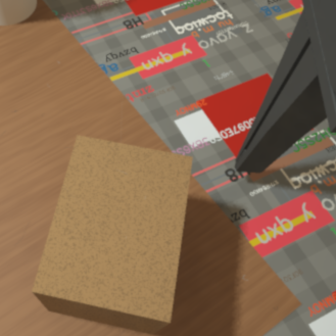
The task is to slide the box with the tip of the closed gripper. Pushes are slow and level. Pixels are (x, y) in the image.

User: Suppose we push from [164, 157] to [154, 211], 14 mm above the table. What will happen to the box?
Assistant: It slides, and turns clockwise by about 10° (seen from above).
